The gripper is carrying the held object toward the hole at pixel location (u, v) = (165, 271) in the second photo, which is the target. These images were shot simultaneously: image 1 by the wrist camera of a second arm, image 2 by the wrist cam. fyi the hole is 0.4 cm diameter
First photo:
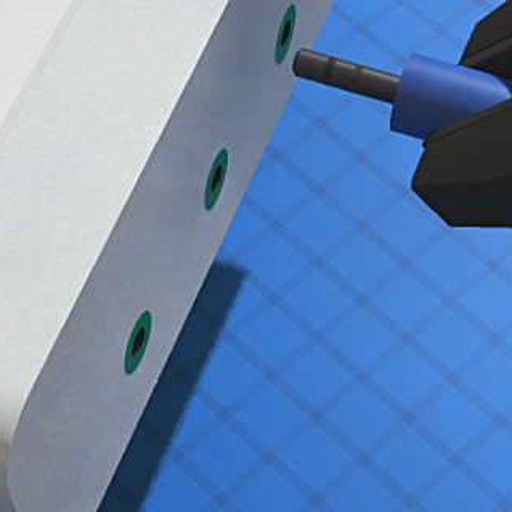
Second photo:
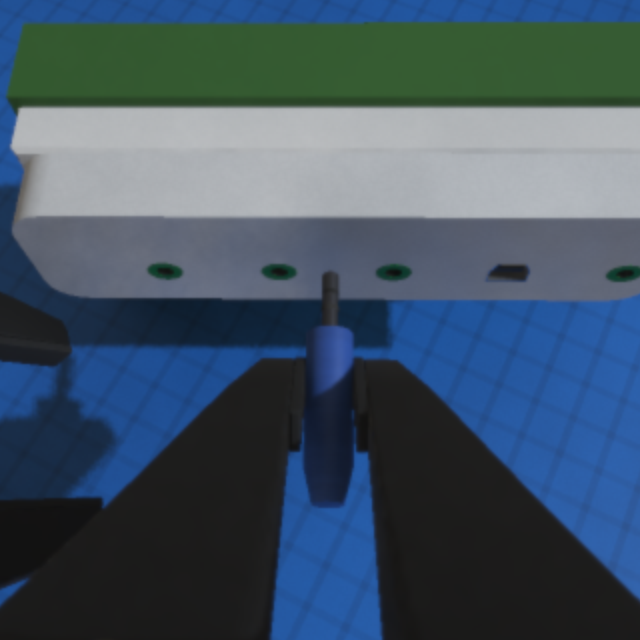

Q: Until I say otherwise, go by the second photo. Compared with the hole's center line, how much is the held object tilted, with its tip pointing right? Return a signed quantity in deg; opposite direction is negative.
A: 0
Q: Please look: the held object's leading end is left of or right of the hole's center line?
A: right
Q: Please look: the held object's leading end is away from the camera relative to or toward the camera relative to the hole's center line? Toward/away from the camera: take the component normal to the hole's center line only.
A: toward
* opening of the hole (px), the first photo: (138,342)
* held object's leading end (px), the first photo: (295,61)
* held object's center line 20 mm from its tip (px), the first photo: (448,105)
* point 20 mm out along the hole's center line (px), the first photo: (291,392)
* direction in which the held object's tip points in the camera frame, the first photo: [-0.94, -0.32, 0.13]
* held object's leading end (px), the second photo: (330,273)
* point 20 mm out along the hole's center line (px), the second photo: (156,352)
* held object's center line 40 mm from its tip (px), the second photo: (328,461)
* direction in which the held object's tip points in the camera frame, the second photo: [0.02, -0.89, 0.45]
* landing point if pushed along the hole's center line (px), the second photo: (330,246)
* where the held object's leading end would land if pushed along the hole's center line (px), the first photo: (245,46)
